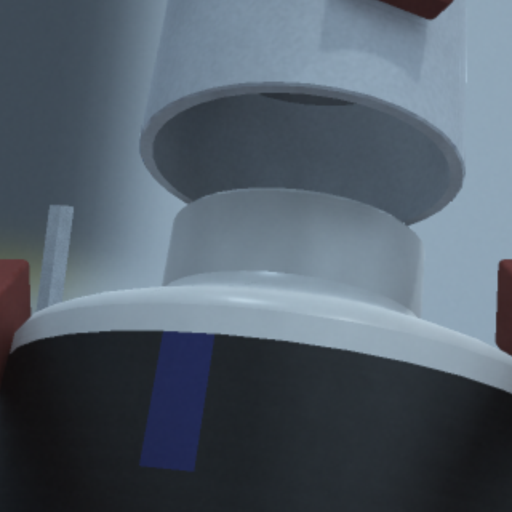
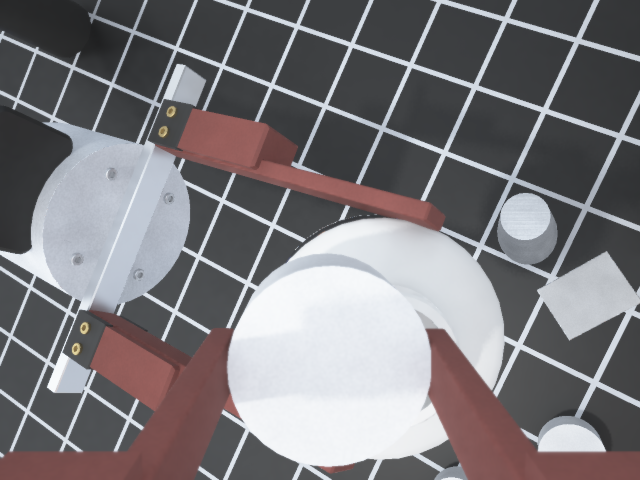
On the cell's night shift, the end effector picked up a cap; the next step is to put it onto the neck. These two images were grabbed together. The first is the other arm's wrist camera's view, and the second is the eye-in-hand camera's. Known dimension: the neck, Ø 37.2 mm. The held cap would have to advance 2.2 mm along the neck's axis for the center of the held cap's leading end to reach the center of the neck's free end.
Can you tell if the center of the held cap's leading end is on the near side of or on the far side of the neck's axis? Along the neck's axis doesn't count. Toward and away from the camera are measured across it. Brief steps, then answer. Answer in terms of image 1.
Image 1: leading end at (299, 172), neck at (297, 238)
Image 2: leading end at (325, 336), neck at (390, 362)
Let g be the gap along the axis, d the offset away from image 1's camera, and s the offset to the right in image 1
s ≈ -0.9 mm
In image 1 it looks 8.6 mm out along the axis: 0.93 g - 0.36 d = 8.6
In image 2 it looks -12.0 mm out along the axis: 0.31 g + 0.65 d + 0.69 s = -12.0
Solving: g = 2.1 mm, d = -18.5 mm
Final answer: near side
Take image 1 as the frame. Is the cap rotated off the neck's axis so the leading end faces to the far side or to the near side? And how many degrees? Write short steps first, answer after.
Leading end at (299, 172)
20 mm back along its center line: (312, 47)
If it were straight, that would be at (314, 45)
The difference has a component of 2.5 px to the far side
At about 3.85 px/mm, that's 2.5 / 3.85 = 0.6 mm
Its back end leans asin(0.6 / 20) = 2° that way, so its leading end points to the near side
Final answer: 2° to the near side
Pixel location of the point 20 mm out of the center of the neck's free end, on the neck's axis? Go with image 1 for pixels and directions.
(311, 120)
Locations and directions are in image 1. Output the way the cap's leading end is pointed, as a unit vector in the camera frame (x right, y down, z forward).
[-0.12, 0.87, -0.48]
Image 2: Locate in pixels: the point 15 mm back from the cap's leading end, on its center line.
(328, 352)
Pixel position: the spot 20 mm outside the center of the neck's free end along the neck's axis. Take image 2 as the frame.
(401, 388)
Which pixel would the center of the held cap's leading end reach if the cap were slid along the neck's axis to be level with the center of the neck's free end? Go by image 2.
(325, 334)
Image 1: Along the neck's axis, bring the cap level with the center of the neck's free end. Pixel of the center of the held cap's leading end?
(297, 187)
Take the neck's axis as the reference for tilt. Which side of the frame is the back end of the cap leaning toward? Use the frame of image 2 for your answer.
Right
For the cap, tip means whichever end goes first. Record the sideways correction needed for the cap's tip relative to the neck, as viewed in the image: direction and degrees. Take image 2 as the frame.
Right, 2°
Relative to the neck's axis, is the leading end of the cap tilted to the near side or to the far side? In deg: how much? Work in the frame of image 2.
1° to the near side
